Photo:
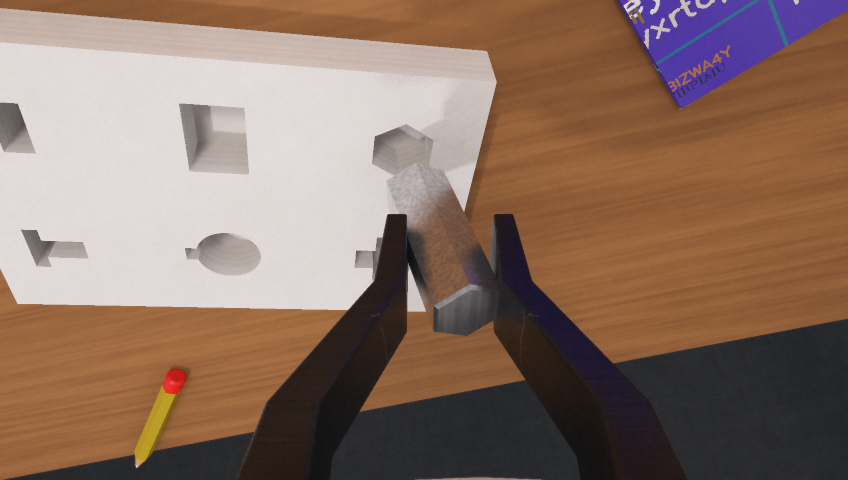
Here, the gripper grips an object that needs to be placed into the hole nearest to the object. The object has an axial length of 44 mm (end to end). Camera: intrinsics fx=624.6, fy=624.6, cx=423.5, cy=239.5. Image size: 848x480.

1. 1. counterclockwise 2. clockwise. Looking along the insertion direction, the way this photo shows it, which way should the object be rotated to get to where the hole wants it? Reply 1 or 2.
2
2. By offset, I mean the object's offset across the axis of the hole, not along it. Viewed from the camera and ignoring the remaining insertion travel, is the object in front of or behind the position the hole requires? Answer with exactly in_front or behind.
behind
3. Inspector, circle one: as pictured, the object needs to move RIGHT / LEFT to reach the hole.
Left
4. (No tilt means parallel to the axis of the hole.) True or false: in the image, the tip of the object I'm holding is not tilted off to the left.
False
